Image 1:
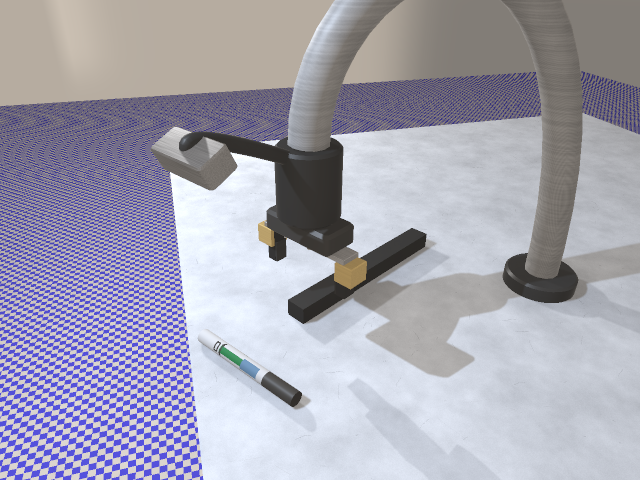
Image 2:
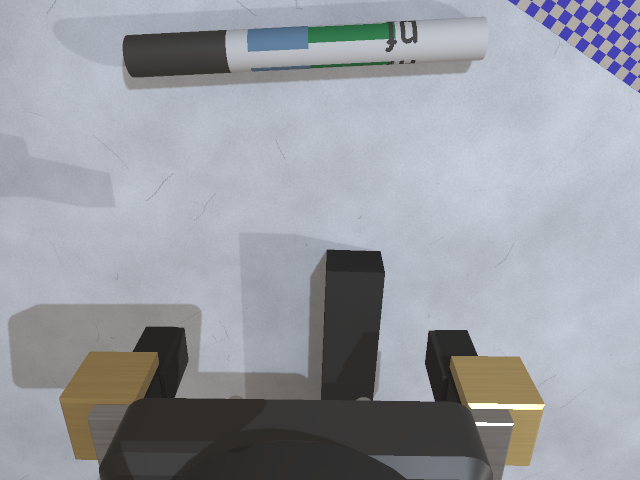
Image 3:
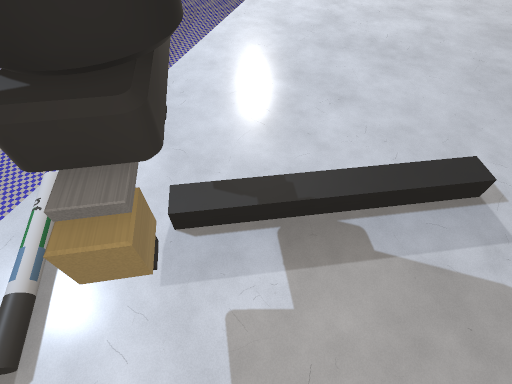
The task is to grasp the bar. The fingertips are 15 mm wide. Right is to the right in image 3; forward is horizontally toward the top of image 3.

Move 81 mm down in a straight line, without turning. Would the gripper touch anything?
Yes
